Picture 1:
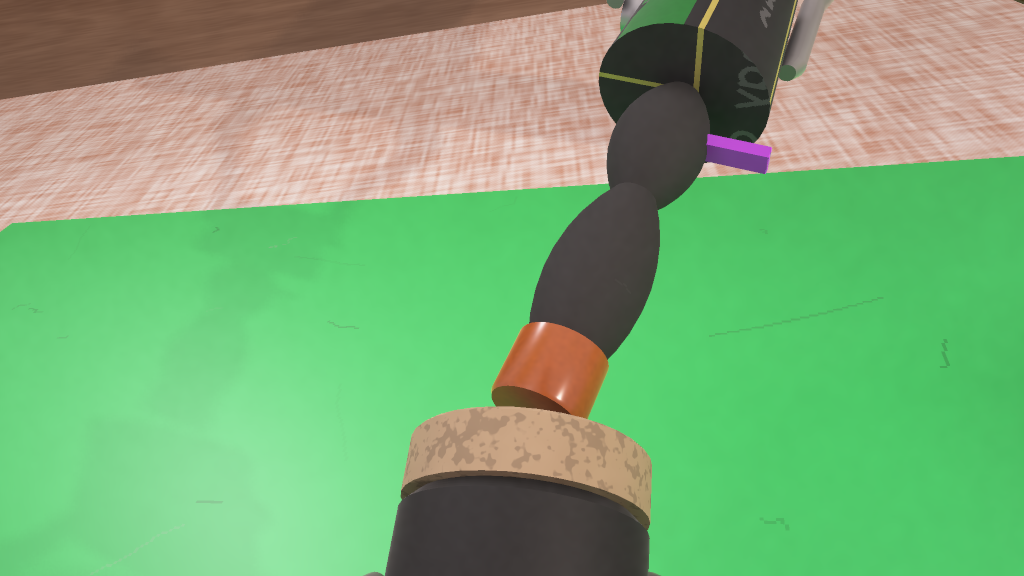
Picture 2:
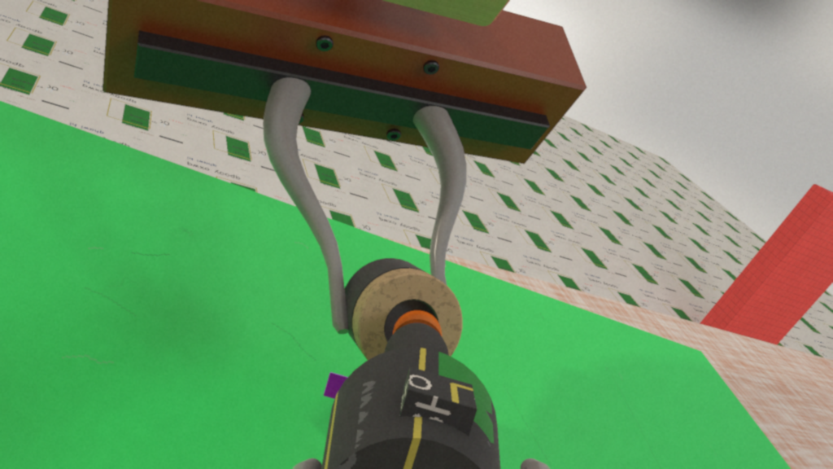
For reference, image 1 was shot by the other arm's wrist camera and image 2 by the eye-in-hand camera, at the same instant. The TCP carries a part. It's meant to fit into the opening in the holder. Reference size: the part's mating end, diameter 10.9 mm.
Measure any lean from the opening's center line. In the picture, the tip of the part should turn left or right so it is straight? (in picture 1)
right
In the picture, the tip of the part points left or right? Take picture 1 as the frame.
left
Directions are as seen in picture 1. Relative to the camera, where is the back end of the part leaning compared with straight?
Away from the camera
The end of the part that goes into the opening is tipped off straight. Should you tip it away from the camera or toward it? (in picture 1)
away
